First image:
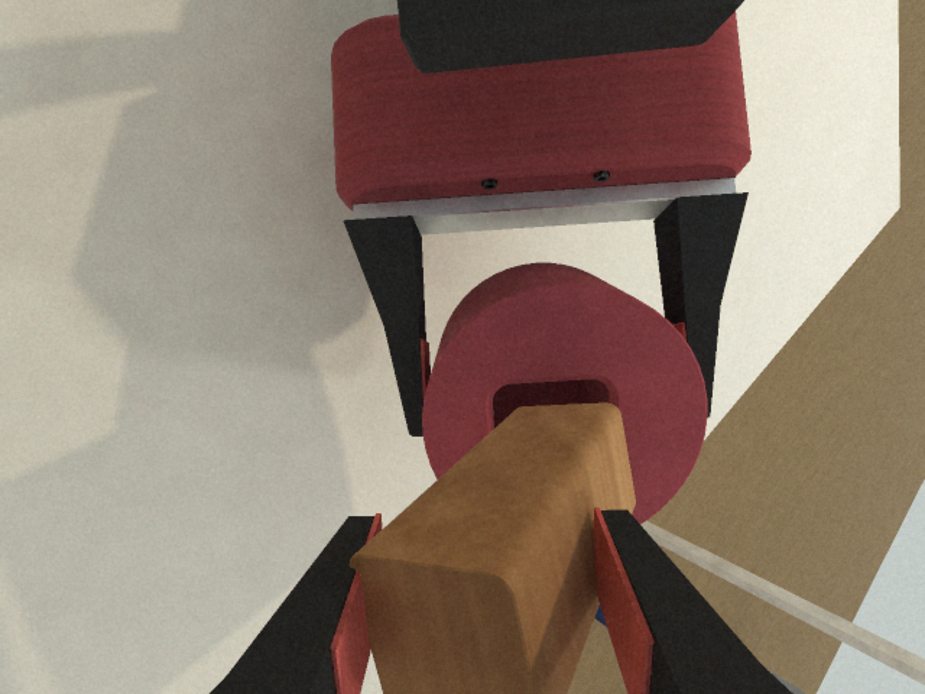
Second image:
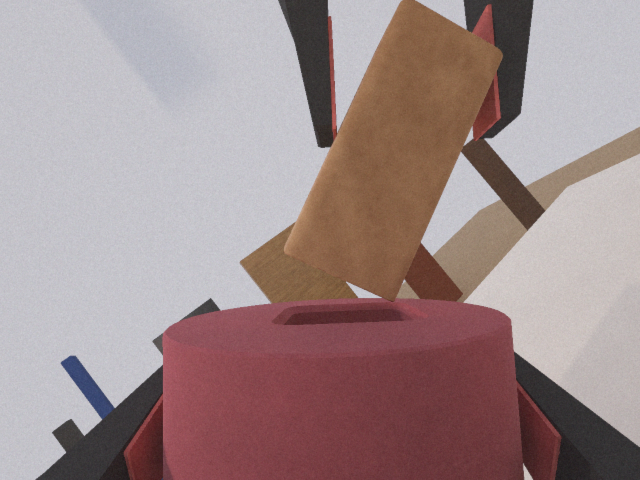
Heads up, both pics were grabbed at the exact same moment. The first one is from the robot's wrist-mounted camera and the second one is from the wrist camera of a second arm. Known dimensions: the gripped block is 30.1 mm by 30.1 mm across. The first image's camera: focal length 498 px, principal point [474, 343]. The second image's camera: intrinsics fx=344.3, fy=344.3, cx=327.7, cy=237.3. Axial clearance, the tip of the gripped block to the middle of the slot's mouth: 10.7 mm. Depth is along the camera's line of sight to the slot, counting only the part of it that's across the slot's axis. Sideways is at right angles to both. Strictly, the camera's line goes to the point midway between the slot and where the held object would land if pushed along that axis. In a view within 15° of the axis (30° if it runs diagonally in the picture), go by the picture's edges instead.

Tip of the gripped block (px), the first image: [572, 457]
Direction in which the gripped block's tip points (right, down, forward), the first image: [0.46, -0.24, 0.86]
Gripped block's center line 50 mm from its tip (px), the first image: [493, 574]
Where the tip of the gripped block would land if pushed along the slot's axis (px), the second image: [334, 311]
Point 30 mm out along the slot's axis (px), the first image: [571, 495]

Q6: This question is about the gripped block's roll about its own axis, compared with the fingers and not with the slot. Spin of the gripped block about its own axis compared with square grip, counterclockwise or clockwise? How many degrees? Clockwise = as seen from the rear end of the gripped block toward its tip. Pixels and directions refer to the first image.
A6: Counterclockwise, 11°
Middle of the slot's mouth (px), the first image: [553, 438]
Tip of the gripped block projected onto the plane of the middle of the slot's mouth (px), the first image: [565, 439]
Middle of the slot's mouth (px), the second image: [347, 311]

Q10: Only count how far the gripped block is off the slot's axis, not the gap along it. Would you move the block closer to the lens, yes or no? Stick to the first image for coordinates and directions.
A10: Yes

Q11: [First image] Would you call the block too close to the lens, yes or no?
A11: No

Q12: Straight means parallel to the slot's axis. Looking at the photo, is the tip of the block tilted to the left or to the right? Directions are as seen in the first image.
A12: To the right.

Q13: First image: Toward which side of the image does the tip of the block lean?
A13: Right

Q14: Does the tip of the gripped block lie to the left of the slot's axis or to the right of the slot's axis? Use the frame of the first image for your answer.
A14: Right

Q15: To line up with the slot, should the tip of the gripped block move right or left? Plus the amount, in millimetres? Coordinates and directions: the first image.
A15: Left, 3.4 mm
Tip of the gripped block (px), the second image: [332, 272]
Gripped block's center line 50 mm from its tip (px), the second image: [405, 113]

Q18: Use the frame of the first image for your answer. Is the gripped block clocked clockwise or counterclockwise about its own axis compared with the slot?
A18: Counterclockwise

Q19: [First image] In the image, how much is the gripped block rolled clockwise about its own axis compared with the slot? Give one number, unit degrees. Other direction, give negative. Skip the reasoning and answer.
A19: -9
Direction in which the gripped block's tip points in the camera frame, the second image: [-0.42, 0.91, -0.05]
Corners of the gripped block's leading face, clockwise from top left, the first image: [511, 406], [619, 401], [638, 511], [531, 504]

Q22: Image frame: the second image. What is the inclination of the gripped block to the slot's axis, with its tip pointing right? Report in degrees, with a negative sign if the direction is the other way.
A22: -27
